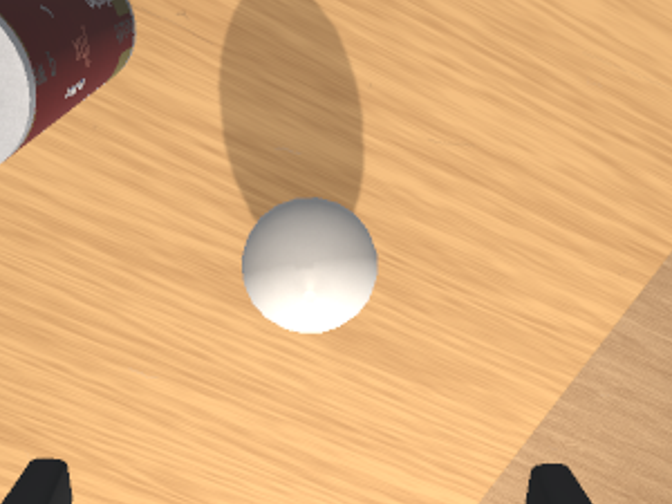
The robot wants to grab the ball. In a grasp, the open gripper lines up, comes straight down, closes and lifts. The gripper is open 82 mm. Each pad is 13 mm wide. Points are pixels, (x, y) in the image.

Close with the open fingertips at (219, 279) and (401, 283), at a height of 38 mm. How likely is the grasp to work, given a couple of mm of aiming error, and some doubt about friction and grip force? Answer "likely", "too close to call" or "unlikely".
likely
